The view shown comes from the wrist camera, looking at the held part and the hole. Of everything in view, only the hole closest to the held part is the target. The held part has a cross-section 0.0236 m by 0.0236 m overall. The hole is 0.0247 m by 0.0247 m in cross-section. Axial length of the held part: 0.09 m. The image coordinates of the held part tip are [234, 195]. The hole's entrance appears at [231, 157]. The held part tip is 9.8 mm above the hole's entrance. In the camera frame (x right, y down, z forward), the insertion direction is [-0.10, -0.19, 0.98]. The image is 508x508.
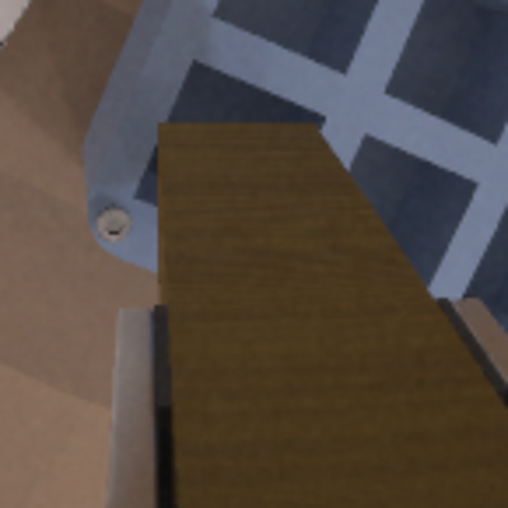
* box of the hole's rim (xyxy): [133, 59, 327, 248]
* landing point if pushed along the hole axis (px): [223, 179]
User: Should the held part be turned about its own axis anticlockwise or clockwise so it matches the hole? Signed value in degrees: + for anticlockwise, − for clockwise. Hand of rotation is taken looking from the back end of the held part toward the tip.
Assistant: -24
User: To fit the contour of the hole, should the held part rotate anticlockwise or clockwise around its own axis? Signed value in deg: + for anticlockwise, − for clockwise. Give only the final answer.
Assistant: -24
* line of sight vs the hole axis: 17 degrees
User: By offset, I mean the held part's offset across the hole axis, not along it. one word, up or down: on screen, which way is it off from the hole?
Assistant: down
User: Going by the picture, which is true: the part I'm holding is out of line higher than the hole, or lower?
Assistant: lower
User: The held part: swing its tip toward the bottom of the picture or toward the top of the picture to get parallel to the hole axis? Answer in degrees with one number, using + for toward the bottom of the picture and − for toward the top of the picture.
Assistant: 4
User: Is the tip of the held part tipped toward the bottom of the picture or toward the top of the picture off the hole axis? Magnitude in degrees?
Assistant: up, 4 degrees
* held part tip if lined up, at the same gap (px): [243, 172]
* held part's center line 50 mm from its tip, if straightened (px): [326, 331]
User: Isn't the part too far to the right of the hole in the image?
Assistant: No
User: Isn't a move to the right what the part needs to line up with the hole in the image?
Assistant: Yes
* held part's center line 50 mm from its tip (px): [280, 363]
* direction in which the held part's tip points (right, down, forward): [-0.01, -0.26, 0.97]
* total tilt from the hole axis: 6 degrees
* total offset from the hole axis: 4 mm
